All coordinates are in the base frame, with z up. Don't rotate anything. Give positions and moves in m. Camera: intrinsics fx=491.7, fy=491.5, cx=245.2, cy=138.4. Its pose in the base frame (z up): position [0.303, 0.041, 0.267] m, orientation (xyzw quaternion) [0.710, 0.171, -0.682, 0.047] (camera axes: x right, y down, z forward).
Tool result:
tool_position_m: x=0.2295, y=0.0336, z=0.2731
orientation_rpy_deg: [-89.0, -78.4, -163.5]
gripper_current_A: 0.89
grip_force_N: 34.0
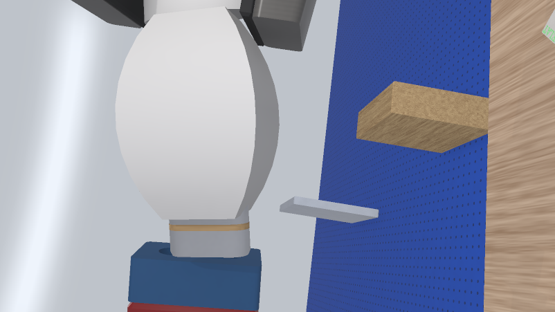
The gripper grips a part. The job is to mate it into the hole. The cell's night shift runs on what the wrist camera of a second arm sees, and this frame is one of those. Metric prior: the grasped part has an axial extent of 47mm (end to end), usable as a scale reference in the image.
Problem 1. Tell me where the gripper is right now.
x=0.2295, y=0.0336, z=0.2731
